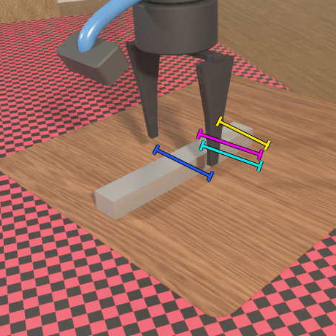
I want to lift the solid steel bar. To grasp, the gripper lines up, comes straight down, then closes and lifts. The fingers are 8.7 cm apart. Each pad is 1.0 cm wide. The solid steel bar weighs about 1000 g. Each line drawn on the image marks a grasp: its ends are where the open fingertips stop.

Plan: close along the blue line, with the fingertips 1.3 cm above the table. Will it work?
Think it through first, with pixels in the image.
Open fingertips: [156, 149] and [210, 176]
Way in: clear.
The fingers overlap it by 0.8 cm from their tips.
Width at the pads: 2.9 cm
Once gripped, the pads press on it head-on.
Weight: about 1000 g
Center of mass: [181, 164], 0.1 cm horizontally from the middle of where it's gripped
The pads can hold that.
Answer: Yes.
